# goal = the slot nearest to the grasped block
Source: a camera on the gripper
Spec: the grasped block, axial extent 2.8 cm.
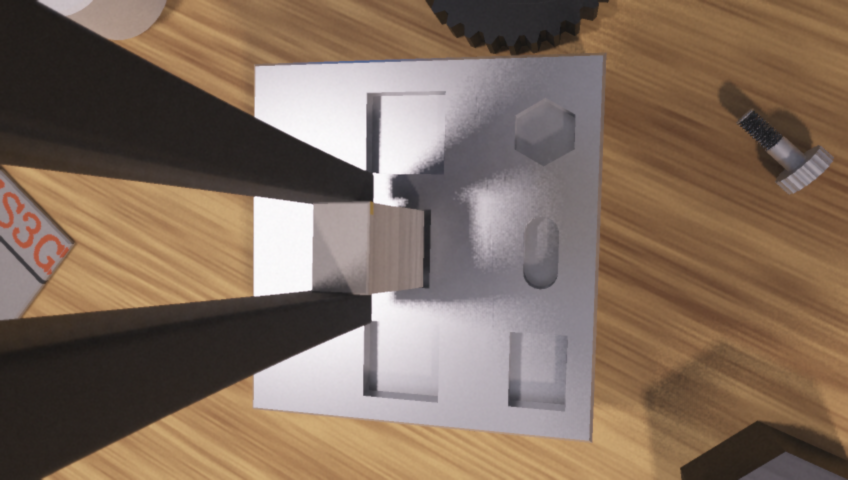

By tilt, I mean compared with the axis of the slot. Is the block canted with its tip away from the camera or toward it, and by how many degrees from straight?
Tip toward the camera, 7°
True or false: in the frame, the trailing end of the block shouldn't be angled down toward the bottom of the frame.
False
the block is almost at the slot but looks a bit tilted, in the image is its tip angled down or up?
its tip is angled down.
